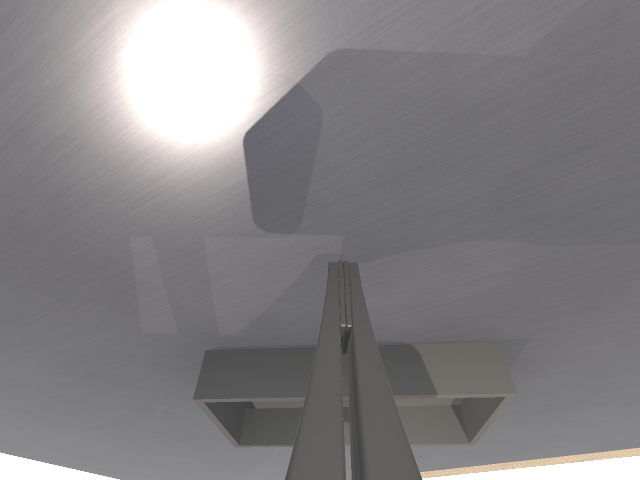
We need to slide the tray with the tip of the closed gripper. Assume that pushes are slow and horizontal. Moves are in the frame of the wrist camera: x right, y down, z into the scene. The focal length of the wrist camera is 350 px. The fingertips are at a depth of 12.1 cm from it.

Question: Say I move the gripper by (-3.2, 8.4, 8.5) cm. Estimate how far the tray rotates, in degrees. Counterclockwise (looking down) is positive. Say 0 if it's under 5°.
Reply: 36
